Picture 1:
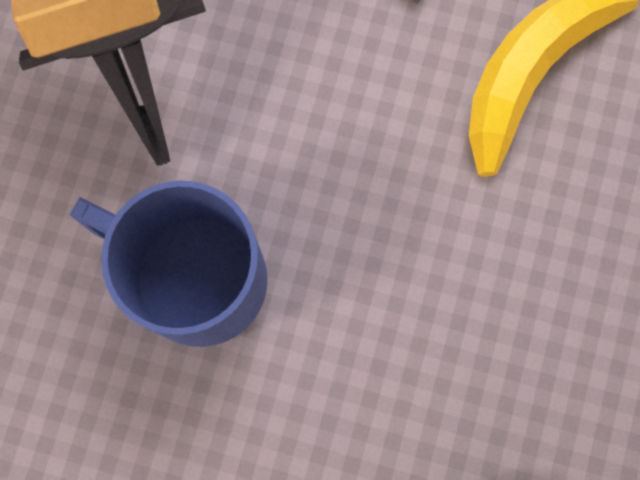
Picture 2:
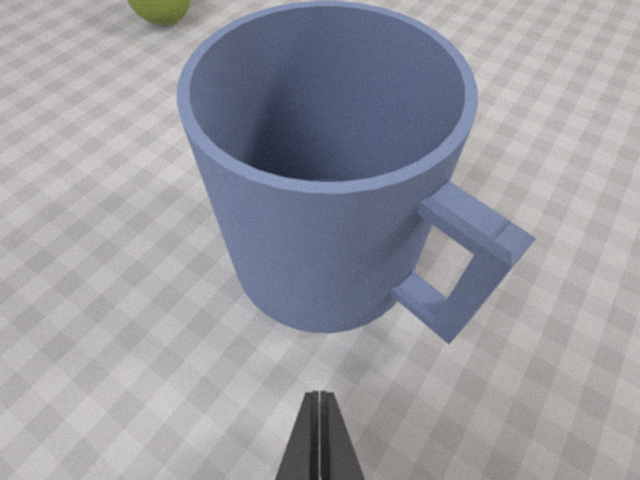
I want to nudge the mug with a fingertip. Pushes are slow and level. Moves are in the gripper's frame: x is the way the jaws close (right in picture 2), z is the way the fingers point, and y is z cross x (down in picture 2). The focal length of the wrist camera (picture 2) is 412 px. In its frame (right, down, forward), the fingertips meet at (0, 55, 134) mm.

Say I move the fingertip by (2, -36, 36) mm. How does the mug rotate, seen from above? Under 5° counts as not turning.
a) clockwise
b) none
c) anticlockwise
b

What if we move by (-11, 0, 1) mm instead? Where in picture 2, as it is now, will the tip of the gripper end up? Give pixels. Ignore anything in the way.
(287, 407)

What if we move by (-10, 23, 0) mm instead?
(290, 469)

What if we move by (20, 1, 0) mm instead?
(379, 413)
